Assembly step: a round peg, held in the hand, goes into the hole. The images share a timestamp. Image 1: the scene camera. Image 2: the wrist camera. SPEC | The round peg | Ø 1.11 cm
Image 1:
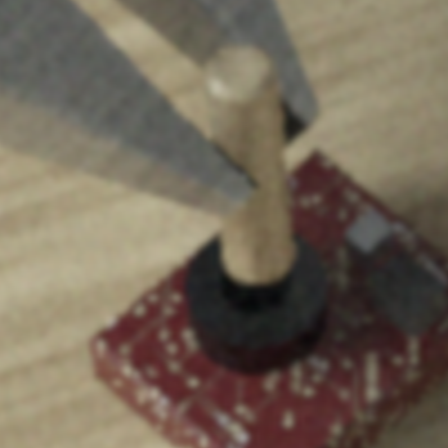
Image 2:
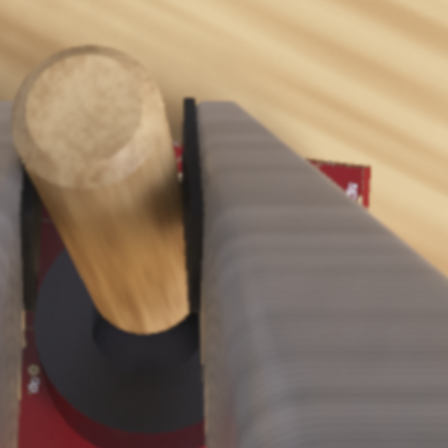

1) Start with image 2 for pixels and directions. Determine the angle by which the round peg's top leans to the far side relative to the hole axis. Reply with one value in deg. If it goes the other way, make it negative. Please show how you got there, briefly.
Lower end at (146, 280)
30 mm back along its center line: (111, 183)
If it were straight, that would be at (142, 148)
The difference has a component of 33.4 px to the near side
At about 11.13 px/mm, that's 33.4 / 11.13 = 3.0 mm
Its top leans asin(3.0 / 30) = 6° that way, so its lower end points to the far side
So: -6
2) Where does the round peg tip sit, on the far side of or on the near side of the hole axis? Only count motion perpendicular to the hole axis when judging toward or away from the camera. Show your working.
Image 2: lower end at (146, 280), hole at (148, 319)
Image 1: lower end at (259, 261), hole at (255, 283)
Let g be the gap along the axis, d the offset away from image 2's camera, and s the offset to the right in image 2
s ≈ -0.1 mm
In image 2 it looks 3.8 mm out along the axis: 0.33 g + 0.94 d = 3.8
In image 1 it looks 3.7 mm out along the axis: 0.51 g - 0.55 d - 0.66 s = 3.7
Solving: g = 8.3 mm, d = 1.1 mm
So: far side
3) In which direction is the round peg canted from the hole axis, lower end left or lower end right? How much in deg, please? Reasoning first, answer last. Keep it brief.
Lower end at (146, 280)
30 mm back along its center line: (111, 183)
If it were straight, that would be at (142, 148)
The difference has a component of 32.4 px left
At about 12.25 px/mm, that's 32.4 / 12.25 = 2.6 mm
Its top leans asin(2.6 / 30) = 5° that way, so its lower end points right
So: right, 5°
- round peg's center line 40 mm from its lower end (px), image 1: (243, 96)
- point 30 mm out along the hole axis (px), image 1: (249, 186)
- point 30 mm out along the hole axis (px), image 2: (145, 201)
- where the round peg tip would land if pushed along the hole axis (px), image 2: (147, 309)
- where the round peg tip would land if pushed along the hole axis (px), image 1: (261, 286)
